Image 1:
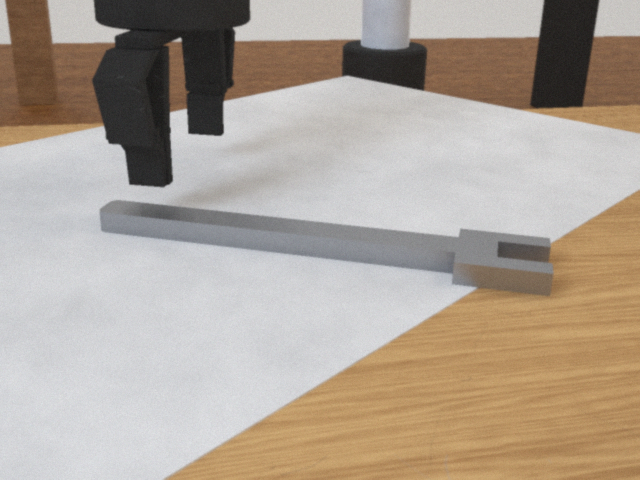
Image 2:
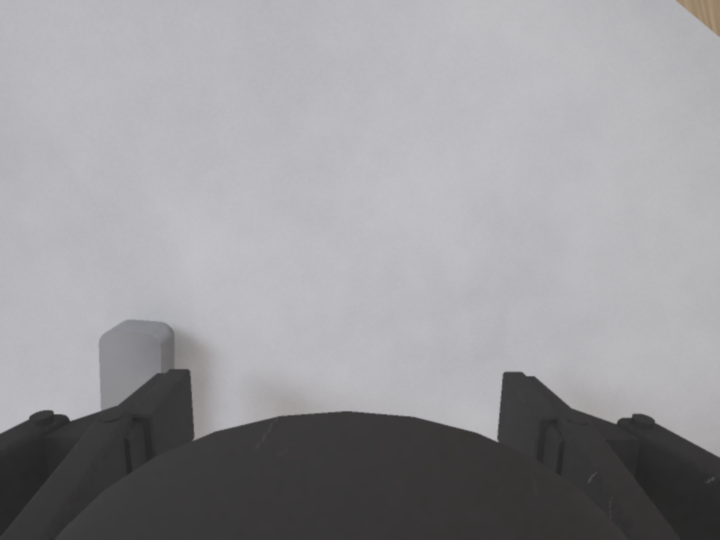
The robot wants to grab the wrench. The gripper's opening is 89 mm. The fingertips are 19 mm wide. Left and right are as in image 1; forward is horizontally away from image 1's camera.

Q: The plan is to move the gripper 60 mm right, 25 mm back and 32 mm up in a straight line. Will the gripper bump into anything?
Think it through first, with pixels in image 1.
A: Path of the gripper's tip: (181, 155) to (282, 114)
Height above the table: 19 mm to 51 mm
Nothing is in the way.
Answer: No
